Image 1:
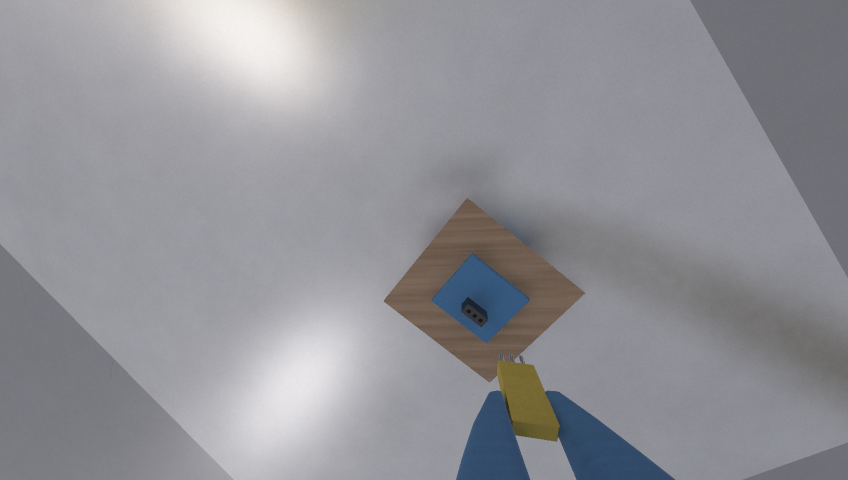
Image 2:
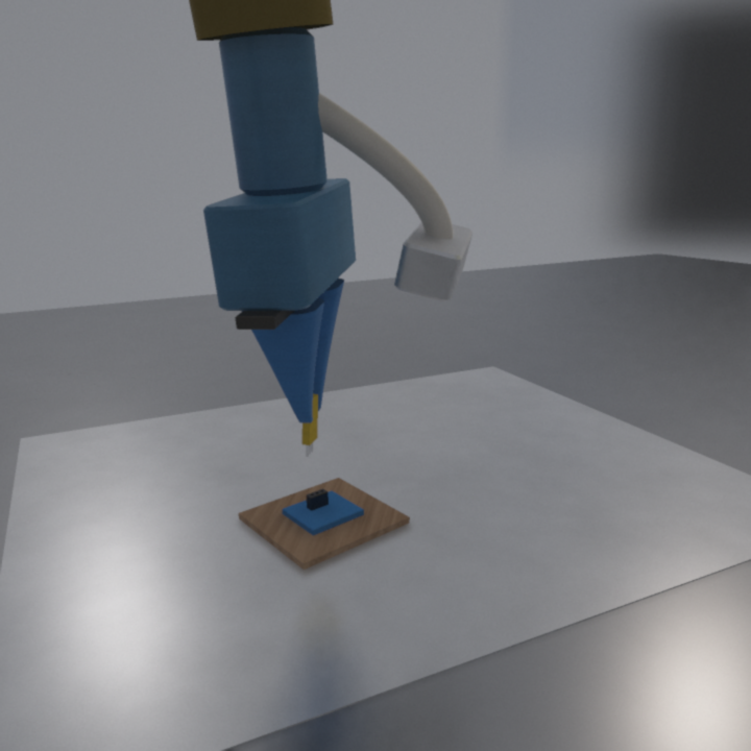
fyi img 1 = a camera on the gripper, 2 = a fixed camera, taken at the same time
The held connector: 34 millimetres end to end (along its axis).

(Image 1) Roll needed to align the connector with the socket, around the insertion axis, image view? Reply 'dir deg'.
cw 34

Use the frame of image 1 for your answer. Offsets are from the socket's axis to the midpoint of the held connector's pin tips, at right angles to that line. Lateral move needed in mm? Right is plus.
-12 mm

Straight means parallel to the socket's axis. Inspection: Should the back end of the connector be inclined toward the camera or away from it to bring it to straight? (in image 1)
The back end should be inclined 3° away from the camera.

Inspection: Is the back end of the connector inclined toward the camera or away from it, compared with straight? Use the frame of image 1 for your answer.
The back end is inclined 3° toward the camera.

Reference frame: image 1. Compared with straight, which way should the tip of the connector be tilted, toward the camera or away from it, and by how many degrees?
Toward the camera, 3°
